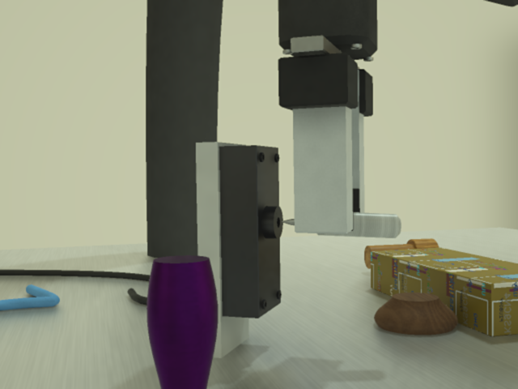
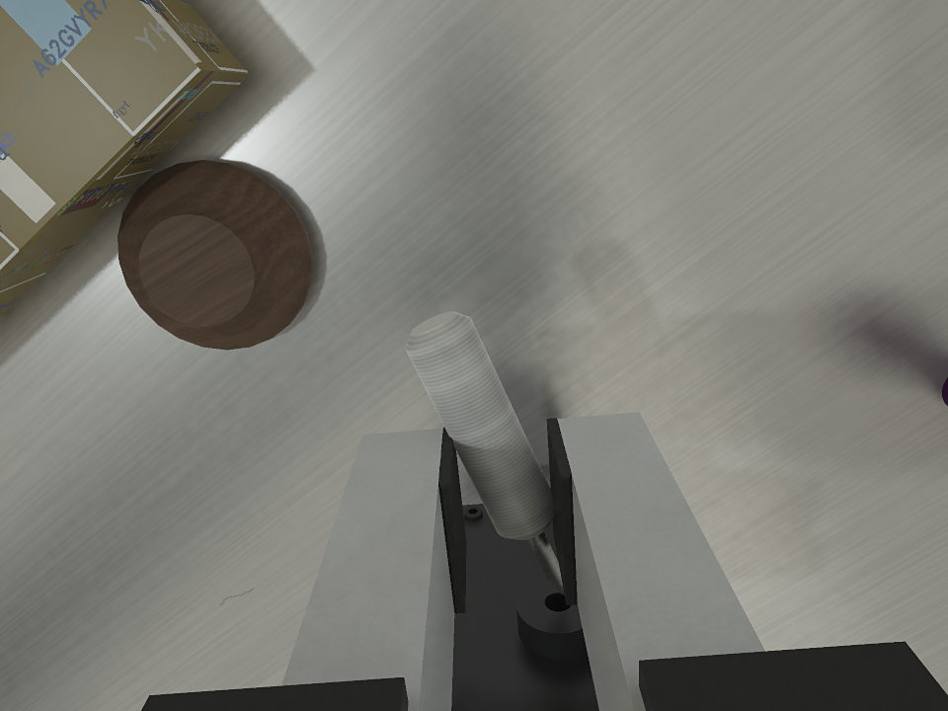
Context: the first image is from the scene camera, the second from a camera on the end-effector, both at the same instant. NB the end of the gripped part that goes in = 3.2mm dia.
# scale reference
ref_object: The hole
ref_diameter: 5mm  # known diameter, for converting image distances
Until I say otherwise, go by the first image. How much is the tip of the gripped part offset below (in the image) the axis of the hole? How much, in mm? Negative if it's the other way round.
-0.4

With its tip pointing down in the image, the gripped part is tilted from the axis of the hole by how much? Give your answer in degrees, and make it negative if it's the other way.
-2

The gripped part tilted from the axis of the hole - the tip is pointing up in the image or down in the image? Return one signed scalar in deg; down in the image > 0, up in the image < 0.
-2

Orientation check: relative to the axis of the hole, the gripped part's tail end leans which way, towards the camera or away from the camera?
away

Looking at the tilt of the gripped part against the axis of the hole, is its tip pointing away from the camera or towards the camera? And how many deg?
towards, 19°

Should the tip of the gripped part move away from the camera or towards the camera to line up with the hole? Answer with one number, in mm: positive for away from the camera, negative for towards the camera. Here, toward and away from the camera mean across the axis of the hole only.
1.2

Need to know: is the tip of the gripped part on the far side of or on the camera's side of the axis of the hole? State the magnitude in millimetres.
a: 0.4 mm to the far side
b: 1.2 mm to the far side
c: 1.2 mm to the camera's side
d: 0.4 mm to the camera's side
c
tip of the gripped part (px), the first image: (281, 221)
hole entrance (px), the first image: (278, 222)
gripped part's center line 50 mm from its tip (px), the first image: (386, 225)
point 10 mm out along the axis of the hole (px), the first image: (298, 222)
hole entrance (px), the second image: (558, 602)
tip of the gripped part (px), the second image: (564, 594)
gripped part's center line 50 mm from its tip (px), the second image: (449, 356)
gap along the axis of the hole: 2.0 mm
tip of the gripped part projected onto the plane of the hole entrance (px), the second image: (564, 603)
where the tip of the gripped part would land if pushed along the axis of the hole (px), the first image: (277, 221)

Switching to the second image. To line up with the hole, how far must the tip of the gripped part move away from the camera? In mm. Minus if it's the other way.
0.4
